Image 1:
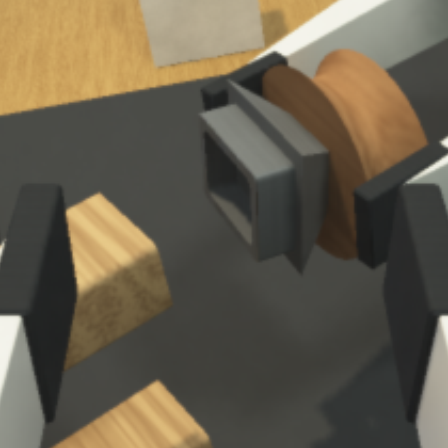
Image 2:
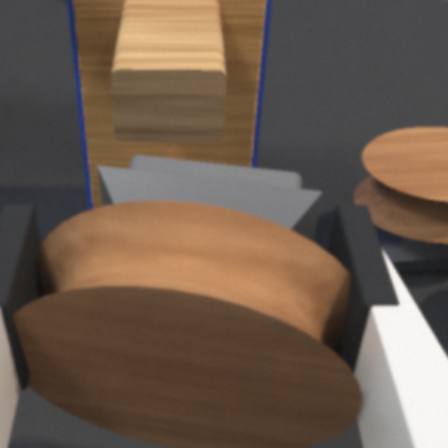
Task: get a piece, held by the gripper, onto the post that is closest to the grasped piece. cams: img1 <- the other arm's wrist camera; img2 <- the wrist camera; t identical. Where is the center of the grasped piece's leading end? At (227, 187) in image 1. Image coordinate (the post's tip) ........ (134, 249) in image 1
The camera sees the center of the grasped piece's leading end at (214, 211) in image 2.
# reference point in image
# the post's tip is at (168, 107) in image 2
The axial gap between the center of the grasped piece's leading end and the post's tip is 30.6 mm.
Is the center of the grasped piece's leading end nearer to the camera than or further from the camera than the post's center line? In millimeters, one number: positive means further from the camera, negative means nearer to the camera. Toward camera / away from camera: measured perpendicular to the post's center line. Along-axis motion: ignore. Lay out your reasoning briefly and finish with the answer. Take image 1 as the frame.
Image 1: leading end at (227, 187), post at (134, 249)
Image 2: leading end at (214, 211), post at (168, 107)
Let g be the gap along the axis, d the offset away from image 1's camera, and s the offset downward in image 1
s ≈ -1.9 mm
In image 1 it looks 26.6 mm out along the axis: 0.96 g - 0.26 d = 26.6
In image 2 it looks 9.8 mm across the axis (right is positive): 0.77 d - 0.64 s = 9.8
Solving: g = 30.7 mm, d = 11.1 mm
Final answer: 11.1
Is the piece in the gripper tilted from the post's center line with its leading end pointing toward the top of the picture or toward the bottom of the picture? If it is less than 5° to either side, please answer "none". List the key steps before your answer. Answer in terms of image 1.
Leading end at (227, 187)
30 mm back along its center line: (336, 153)
If it were straight, that would be at (323, 132)
The difference has a component of 24.5 px toward the bottom of the picture
At about 3.99 px/mm, that's 24.5 / 3.99 = 6.1 mm
Its rear end leans asin(6.1 / 30) = 12° that way, so its leading end points toward the top of the picture
Final answer: Up
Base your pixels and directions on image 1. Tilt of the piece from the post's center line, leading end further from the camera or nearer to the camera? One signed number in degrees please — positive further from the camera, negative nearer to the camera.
4
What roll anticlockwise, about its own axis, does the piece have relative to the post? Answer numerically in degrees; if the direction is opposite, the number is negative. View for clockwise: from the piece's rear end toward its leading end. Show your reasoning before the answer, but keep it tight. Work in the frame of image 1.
Across its leading end, its midline runs from (225, 142) to (229, 228)
Matched to the post, that would run from (224, 142) to (230, 228)
So it's rolled about 1° anticlockwise
Final answer: 1
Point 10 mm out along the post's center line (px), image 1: (173, 227)
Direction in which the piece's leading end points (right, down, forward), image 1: [-0.91, 0.30, -0.30]
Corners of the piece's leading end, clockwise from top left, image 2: (130, 153), (303, 172), (289, 264), (138, 245)
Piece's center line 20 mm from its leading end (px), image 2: (196, 288)
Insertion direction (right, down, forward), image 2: [0.00, -0.65, 0.76]
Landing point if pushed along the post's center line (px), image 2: (209, 130)
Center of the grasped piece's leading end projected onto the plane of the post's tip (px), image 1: (119, 248)
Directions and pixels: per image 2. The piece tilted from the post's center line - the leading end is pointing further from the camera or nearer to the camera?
Nearer
